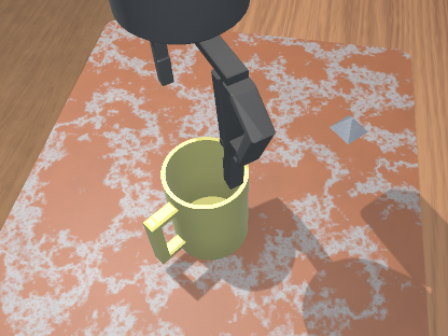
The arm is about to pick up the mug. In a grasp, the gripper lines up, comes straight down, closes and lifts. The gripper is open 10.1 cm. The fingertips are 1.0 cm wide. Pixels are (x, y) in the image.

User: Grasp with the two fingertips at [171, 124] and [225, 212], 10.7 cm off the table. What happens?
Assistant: The fingers miss it, and close on air.
